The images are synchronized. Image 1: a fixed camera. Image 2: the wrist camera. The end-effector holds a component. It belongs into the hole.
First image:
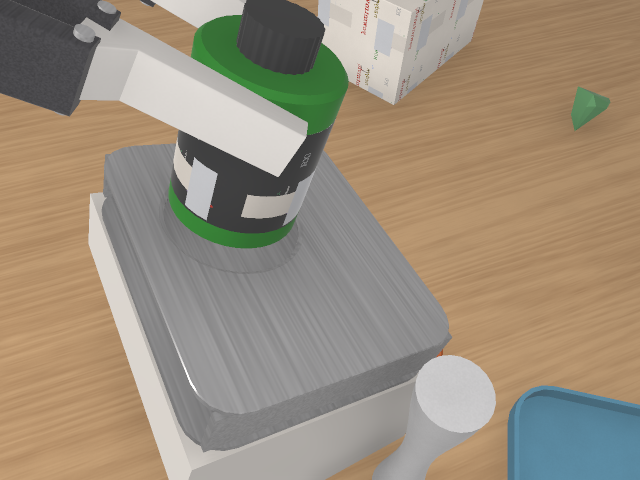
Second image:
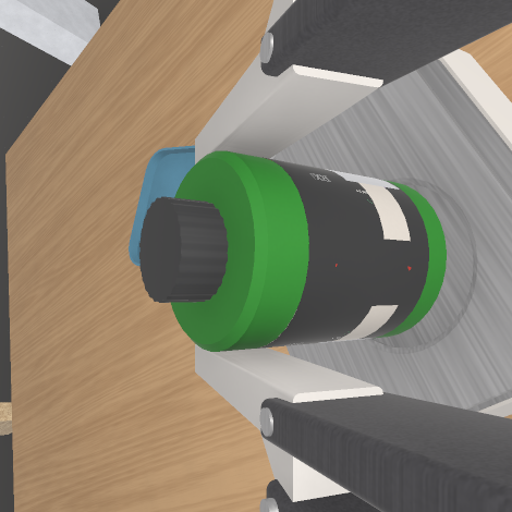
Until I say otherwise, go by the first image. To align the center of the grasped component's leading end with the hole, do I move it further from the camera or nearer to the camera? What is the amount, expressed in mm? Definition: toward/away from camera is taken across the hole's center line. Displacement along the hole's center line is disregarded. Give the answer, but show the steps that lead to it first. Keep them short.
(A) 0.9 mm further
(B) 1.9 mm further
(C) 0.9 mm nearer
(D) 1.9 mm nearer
The first image: leading end at (233, 204), hole at (234, 218)
The second image: leading end at (379, 260), hole at (391, 266)
Let g be the gap along the axis, d the offset away from the first image's camera, and s the offset to the right in the first image
s ≈ -1.8 mm
In the first image it looks 5.1 mm out along the axis: 0.74 g + 0.67 d = 5.1
In the second image it looks -2.0 mm across the axis (down is positive): 1.0 d + 0.04 s = -2.0
Solving: g = 8.6 mm, d = -1.9 mm
So: B
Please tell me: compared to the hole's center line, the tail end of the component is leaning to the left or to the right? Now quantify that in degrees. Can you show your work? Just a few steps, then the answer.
Leading end at (233, 204)
50 mm back along its center line: (262, 98)
If it were straight, that would be at (262, 98)
The difference has a component of 0.3 px to the right
At about 2.98 px/mm, that's 0.3 / 2.98 = 0.1 mm
Its tail end leans asin(0.1 / 50) = 0° that way
So: 0°
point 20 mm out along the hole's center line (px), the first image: (244, 181)
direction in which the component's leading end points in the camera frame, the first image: [-0.31, 0.68, 0.67]
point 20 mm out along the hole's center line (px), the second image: (351, 265)
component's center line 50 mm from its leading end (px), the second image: (257, 254)
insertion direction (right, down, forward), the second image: [0.84, 0.00, 0.54]
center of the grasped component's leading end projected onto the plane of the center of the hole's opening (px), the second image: (396, 260)
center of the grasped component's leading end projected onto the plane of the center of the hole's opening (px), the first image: (228, 219)
